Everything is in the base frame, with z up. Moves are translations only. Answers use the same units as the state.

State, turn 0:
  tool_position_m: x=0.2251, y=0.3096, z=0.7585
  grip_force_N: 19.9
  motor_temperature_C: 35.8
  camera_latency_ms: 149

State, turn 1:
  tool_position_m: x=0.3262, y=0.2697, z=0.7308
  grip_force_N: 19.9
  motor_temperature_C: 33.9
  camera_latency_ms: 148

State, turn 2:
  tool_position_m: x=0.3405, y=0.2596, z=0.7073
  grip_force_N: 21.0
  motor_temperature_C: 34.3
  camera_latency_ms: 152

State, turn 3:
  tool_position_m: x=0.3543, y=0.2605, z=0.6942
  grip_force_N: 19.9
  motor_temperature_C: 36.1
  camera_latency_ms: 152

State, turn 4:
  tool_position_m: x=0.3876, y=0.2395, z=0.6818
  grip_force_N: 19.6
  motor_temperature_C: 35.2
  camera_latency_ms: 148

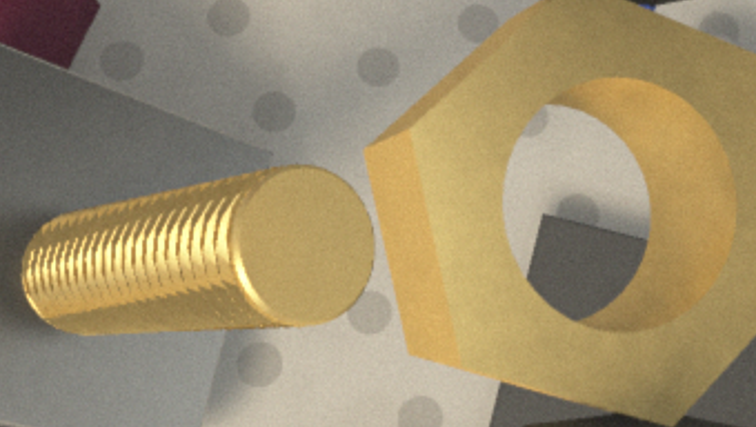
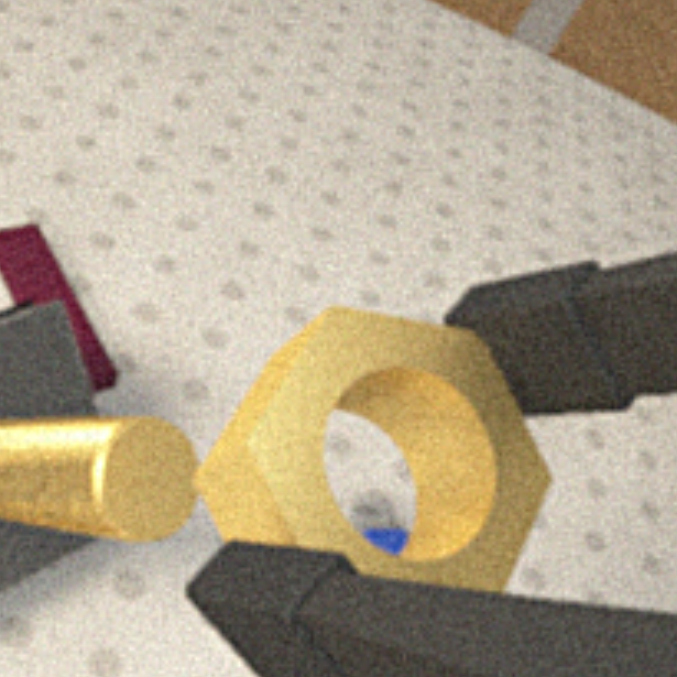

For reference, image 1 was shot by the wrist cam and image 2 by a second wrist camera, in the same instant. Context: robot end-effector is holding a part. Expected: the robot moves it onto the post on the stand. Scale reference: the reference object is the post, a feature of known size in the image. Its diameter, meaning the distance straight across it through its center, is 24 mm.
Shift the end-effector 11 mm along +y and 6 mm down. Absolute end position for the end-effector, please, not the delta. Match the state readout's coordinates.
x=0.3876, y=0.2505, z=0.6758
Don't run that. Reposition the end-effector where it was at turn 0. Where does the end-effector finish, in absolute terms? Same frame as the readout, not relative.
x=0.2251, y=0.3096, z=0.7585
